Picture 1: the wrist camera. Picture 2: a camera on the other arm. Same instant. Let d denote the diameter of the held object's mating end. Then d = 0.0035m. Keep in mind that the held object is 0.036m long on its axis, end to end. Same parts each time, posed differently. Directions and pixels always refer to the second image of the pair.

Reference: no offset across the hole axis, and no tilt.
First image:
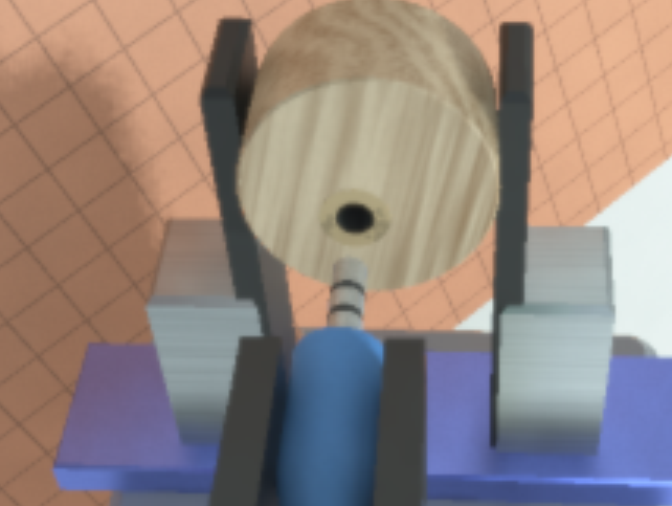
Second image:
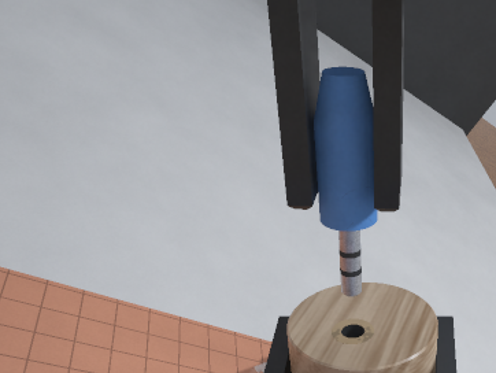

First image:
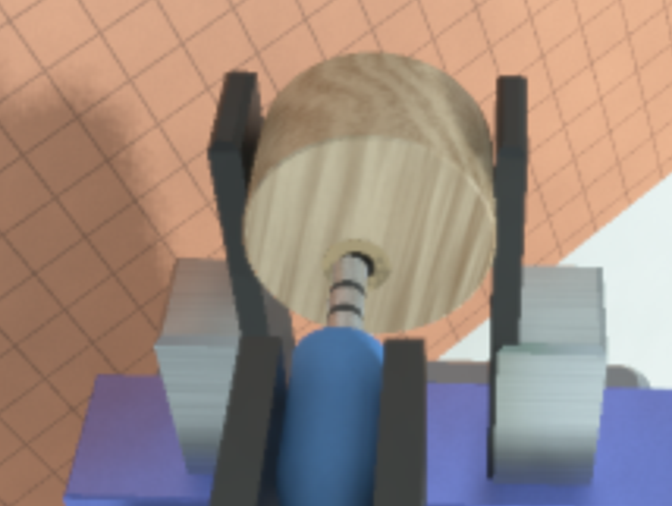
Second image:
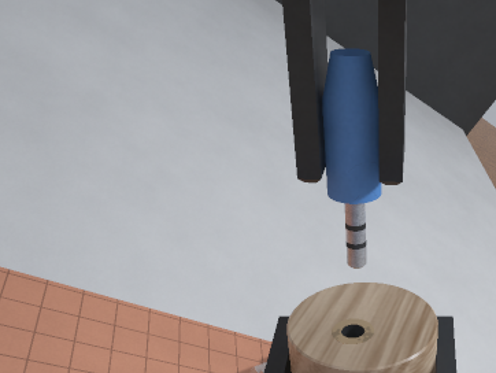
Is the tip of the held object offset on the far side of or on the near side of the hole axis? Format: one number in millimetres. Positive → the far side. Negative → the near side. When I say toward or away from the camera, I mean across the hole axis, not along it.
7.4

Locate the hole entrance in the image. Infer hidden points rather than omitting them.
(353, 331)

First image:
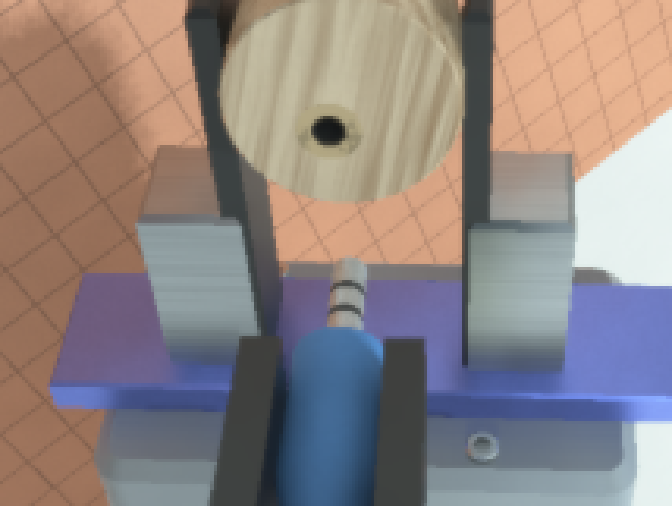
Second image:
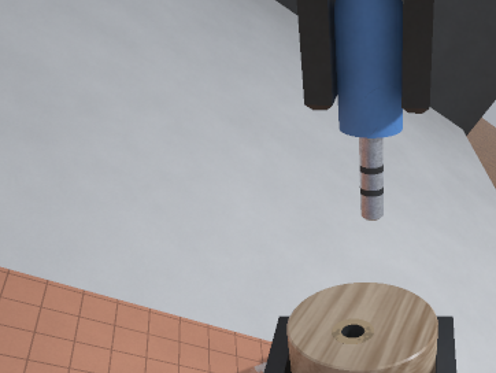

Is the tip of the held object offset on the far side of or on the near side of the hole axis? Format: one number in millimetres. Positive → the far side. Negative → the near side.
-1.5

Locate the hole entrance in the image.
(353, 331)
